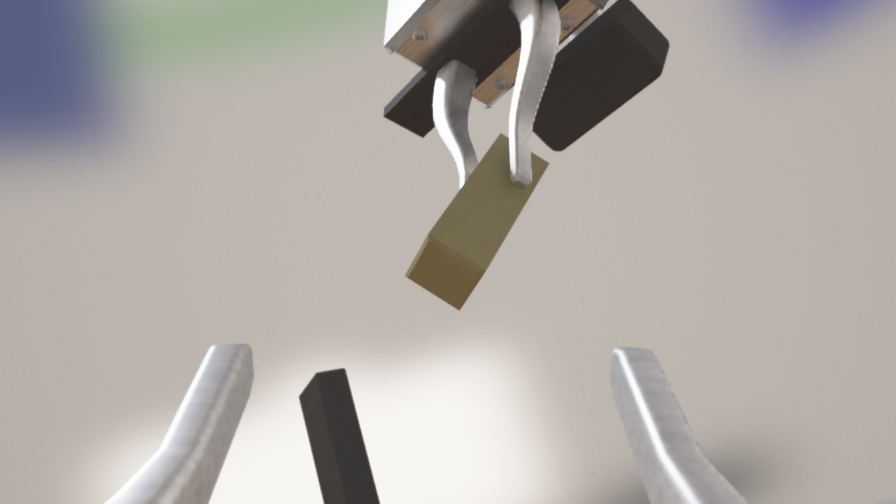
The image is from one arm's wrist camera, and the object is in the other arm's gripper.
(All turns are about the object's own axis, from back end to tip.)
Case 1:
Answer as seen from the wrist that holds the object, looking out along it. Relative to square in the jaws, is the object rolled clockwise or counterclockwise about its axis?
Clockwise
